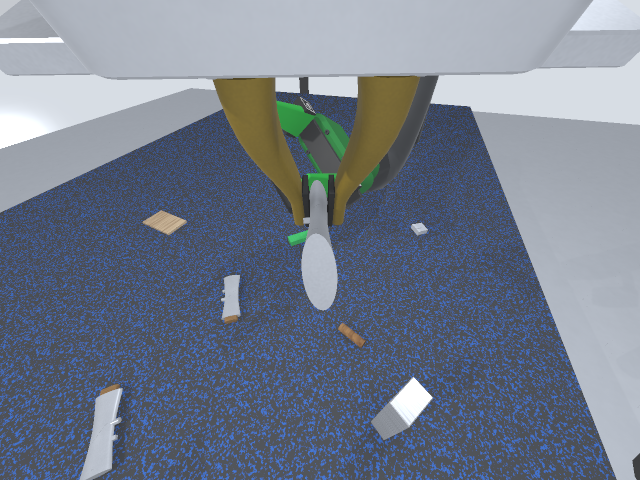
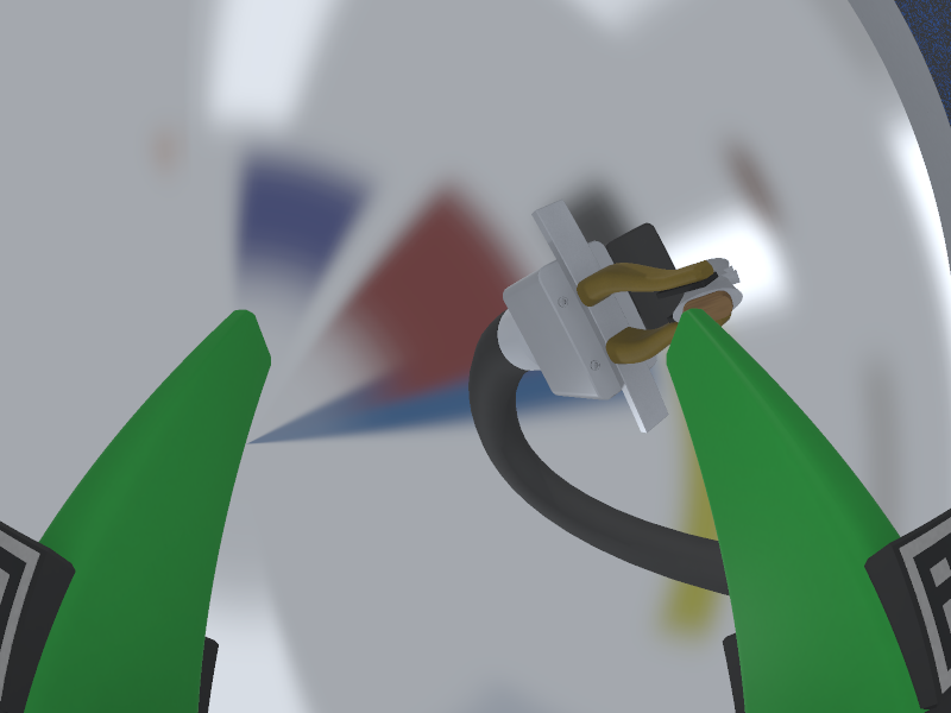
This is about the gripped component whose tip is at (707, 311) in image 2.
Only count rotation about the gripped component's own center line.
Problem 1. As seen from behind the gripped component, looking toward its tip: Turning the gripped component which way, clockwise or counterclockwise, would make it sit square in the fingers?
Clockwise
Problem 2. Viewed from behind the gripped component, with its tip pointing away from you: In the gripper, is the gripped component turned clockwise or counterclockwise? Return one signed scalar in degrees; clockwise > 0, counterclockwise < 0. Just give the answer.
-4
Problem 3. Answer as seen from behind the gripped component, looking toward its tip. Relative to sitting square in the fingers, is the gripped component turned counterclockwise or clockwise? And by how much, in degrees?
Counterclockwise, 4 deg
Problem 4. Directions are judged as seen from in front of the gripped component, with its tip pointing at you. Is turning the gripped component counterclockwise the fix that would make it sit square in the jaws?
Yes
